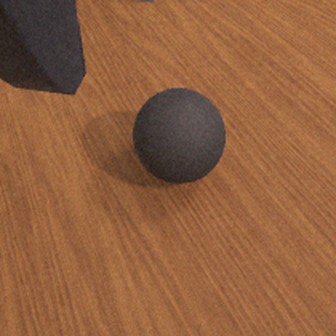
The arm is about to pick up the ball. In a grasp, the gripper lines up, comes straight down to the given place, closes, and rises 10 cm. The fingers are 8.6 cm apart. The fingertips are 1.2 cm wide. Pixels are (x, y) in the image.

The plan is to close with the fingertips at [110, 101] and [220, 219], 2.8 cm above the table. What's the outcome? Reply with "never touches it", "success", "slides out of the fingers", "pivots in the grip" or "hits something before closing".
slides out of the fingers
